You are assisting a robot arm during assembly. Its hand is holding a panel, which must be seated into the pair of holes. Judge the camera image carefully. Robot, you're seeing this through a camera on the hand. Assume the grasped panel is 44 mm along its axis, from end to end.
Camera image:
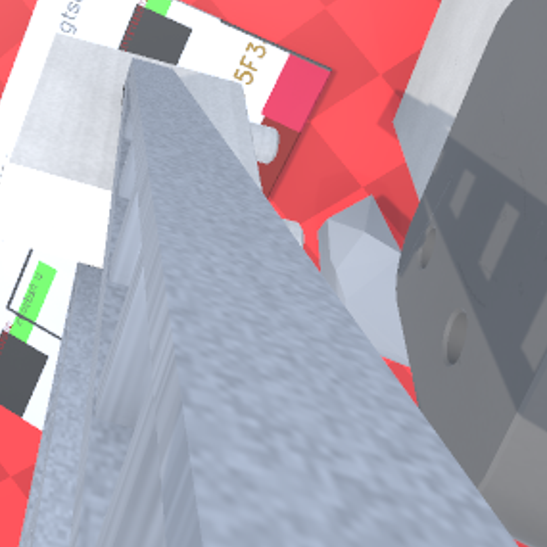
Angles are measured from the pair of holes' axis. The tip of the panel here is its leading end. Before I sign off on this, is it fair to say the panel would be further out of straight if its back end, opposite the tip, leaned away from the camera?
No
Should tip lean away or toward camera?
toward
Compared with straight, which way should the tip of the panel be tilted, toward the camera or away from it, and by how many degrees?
Toward the camera, 12°
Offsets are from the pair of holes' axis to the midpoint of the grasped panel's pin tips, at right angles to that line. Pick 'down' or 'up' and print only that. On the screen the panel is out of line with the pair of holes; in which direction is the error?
up
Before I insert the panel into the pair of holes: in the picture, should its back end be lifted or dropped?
Lifted
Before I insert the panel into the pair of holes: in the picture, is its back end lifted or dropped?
Dropped
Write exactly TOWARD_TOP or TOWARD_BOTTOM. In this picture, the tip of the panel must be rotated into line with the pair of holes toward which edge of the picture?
TOWARD_BOTTOM
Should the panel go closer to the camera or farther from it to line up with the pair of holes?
Farther
